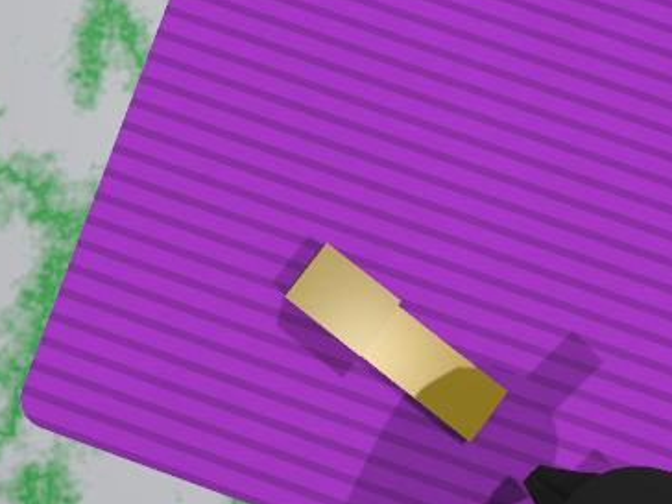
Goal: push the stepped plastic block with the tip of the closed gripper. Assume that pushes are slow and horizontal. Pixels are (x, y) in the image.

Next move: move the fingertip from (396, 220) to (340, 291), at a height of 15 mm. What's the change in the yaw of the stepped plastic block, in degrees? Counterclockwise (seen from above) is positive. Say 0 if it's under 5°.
18
